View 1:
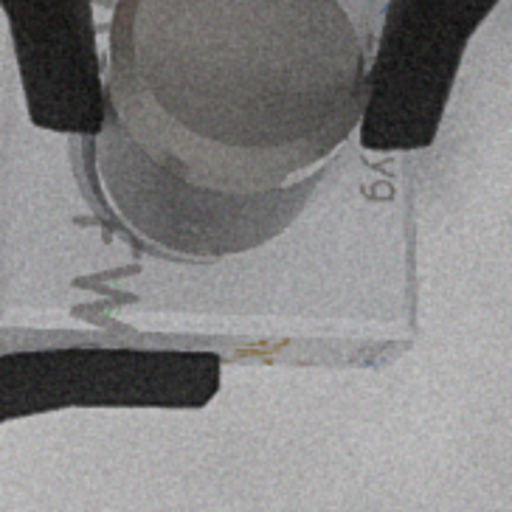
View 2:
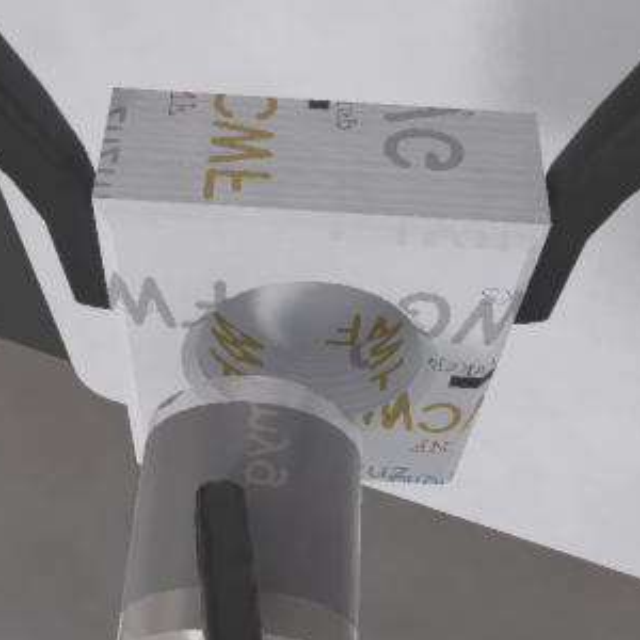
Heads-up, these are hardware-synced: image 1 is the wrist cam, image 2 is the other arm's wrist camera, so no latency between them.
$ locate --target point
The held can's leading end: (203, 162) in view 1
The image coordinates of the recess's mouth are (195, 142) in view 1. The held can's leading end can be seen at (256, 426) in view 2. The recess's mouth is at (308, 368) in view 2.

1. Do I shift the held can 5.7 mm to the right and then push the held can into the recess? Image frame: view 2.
Yes. It's already straight, so go ahead.
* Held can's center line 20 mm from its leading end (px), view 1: (229, 89)
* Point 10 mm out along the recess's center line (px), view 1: (203, 108)
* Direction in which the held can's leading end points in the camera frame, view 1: [-0.12, 0.19, 0.97]
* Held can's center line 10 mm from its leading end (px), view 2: (249, 504)
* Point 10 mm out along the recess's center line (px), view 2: (305, 440)
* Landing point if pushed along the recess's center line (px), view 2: (259, 366)
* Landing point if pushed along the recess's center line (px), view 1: (196, 188)
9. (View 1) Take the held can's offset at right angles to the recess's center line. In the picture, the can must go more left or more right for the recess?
More left
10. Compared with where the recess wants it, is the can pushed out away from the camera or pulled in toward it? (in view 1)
Pulled in
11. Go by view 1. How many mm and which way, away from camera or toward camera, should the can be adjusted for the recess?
5.5 mm away from the camera.
